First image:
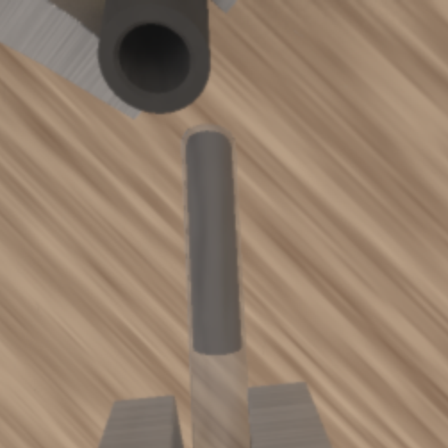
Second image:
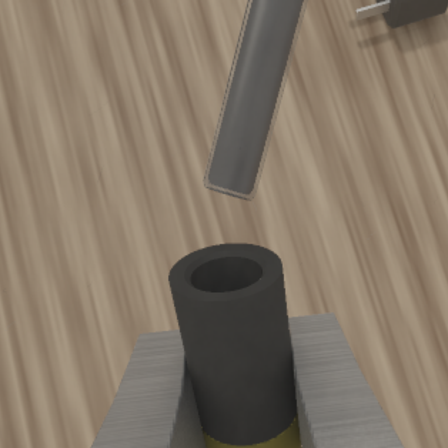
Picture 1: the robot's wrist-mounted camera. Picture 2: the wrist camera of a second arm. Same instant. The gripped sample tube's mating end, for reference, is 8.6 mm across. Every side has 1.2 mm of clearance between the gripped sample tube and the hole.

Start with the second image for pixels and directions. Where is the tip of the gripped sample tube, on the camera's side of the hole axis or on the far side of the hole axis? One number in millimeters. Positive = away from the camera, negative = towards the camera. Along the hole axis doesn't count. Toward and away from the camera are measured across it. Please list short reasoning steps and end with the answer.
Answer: The second image: tip at (228, 193), hole at (225, 270)
The first image: tip at (208, 137), hole at (154, 61)
Let g be the gap along the axis, d the offset away from the second image's camera, and s the offset to the right in the second image
s ≈ 2.1 mm
In the second image it looks 12.0 mm out along the axis: 0.87 g + 0.5 d - 0.01 s = 12.0
In the first image it looks 8.9 mm across the axis (right is positive): 0.87 d - 0.5 s = 8.9
Solving: g = 7.2 mm, d = 11.4 mm
=> 11.4
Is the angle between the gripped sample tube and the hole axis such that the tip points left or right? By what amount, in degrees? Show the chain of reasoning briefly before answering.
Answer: Tip at (228, 193)
20 mm back along its center line: (260, 66)
If it were straight, that would be at (208, 62)
The difference has a component of 53.6 px right
At about 6.8 px/mm, that's 53.6 / 6.8 = 7.9 mm
Its back end leans asin(7.9 / 20) = 23° that way, so its tip points left
=> left, 23°
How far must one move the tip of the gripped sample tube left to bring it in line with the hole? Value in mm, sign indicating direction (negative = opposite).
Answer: 2.1
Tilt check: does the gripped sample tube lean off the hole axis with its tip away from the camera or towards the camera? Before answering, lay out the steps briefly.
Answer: If it were straight, the gripped sample tube would be seen about 66° from end-on
It's seen about 87° from end-on
Its back end leans 87 - 66 = 21° away from the camera, so its tip points towards the camera
=> towards
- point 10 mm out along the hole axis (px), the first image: (153, 92)
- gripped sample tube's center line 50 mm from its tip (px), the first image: (221, 445)
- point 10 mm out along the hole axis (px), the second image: (216, 209)
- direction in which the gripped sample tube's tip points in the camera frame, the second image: [-0.29, 0.93, 0.21]
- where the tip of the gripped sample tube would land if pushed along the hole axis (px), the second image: (234, 234)
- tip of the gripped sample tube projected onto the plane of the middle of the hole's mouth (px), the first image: (207, 115)
